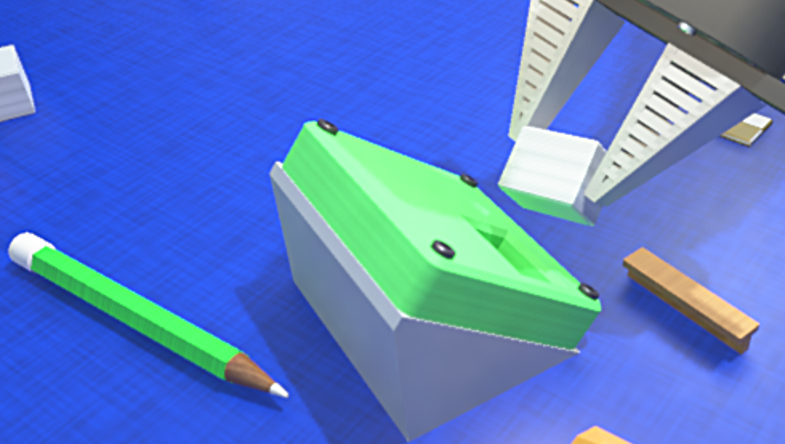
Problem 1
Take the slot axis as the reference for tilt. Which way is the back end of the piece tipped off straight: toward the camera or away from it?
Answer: The back end is tipped away from the camera.
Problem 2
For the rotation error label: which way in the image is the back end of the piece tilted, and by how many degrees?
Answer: Left, 9.8°
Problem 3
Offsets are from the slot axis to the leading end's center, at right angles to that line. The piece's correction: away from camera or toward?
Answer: Toward the camera.
